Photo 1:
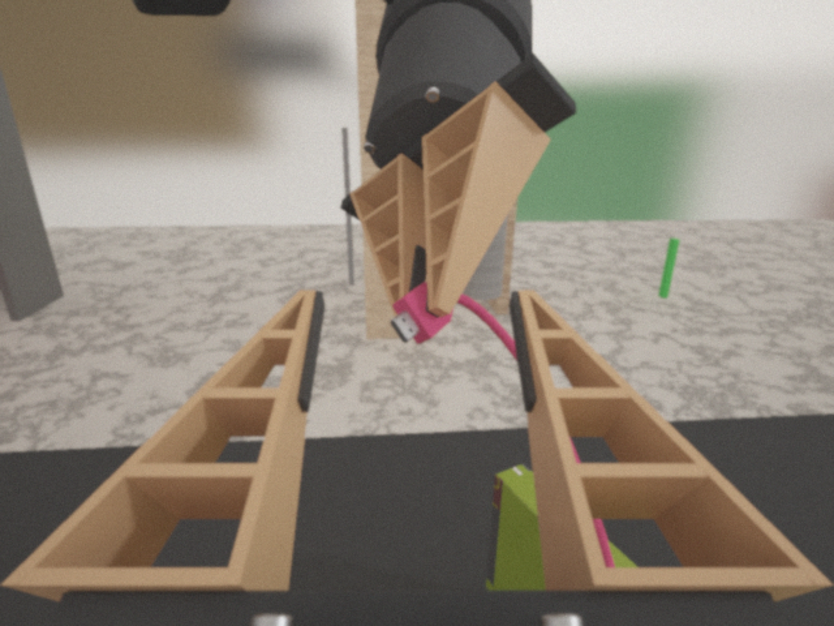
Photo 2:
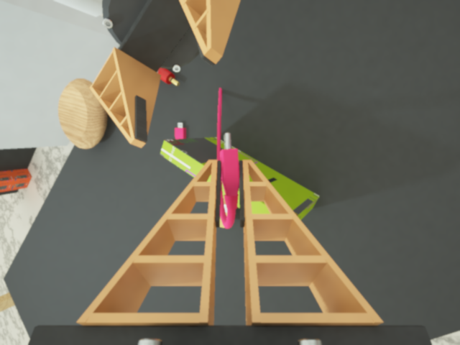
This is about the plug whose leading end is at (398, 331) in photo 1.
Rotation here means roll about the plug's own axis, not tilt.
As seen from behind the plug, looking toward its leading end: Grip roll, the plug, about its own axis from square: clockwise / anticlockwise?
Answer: clockwise

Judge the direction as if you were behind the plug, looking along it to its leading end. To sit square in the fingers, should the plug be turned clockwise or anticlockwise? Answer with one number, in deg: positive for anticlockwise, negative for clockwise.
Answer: 6

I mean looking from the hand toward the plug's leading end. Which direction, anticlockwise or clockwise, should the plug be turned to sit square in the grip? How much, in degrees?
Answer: 6° anticlockwise
